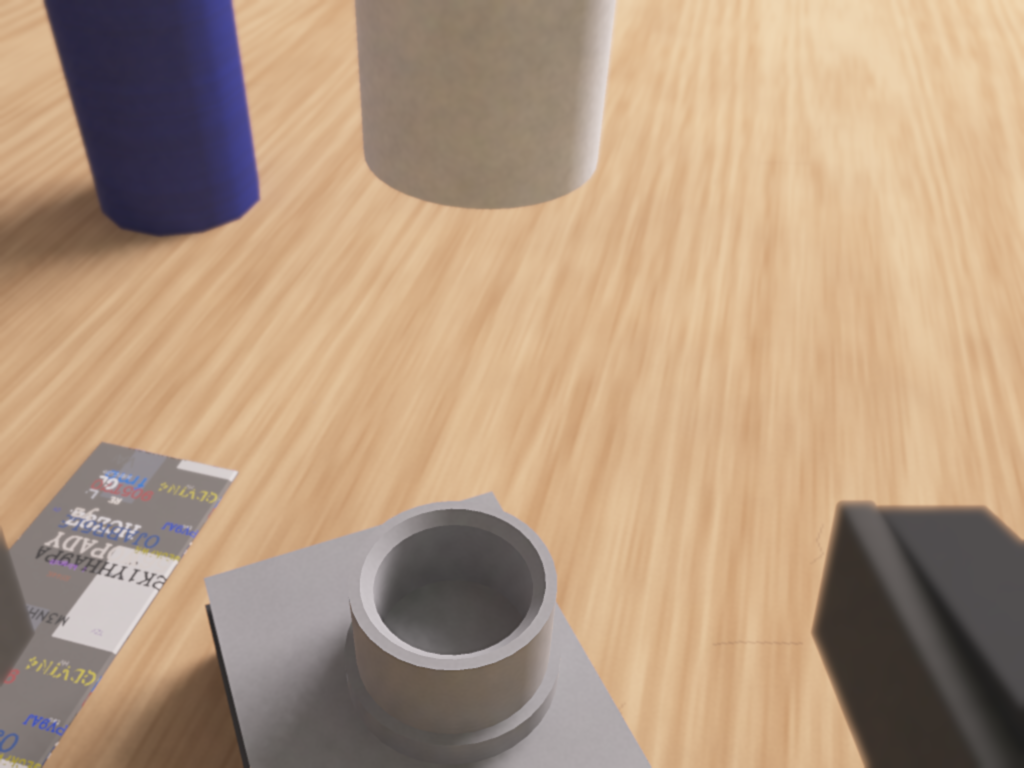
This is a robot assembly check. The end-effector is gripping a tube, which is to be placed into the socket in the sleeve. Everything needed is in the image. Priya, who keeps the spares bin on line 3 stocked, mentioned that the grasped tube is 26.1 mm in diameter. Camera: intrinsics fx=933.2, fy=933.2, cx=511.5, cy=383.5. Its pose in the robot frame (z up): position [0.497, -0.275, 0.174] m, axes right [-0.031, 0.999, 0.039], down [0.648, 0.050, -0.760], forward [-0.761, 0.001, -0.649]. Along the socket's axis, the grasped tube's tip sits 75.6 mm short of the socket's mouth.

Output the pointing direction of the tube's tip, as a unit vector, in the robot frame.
[0.01, -0.01, -1.00]
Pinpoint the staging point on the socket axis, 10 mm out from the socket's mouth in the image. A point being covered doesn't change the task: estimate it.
(453, 538)
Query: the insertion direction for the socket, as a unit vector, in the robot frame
[0.00, 0.00, -1.00]
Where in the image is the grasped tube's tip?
(481, 150)
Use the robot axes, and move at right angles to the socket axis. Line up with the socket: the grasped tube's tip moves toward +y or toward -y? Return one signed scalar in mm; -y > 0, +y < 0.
+3.2
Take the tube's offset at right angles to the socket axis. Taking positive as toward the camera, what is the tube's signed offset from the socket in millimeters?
-0.6 mm
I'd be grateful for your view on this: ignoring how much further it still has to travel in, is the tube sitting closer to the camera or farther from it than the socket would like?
farther
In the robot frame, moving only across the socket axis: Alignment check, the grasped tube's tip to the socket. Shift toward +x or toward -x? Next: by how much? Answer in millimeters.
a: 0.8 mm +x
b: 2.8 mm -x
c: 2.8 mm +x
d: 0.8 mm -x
a
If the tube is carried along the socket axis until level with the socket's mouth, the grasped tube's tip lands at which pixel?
(473, 575)
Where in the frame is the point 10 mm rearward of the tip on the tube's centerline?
(483, 62)
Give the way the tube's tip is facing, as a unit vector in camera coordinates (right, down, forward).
[-0.05, 0.76, 0.64]
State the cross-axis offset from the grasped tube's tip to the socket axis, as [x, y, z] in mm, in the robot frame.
[0.8, -3.2, 0.0]
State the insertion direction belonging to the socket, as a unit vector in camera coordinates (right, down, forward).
[-0.04, 0.76, 0.65]
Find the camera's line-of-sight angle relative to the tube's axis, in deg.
64°
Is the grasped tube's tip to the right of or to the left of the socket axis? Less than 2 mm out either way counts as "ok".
right
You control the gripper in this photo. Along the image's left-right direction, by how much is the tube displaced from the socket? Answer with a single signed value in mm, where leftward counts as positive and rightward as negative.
-3.2 mm
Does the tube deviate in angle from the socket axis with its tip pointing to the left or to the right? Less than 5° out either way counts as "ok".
ok
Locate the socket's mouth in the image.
(453, 578)
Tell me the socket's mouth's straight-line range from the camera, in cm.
15.6 cm
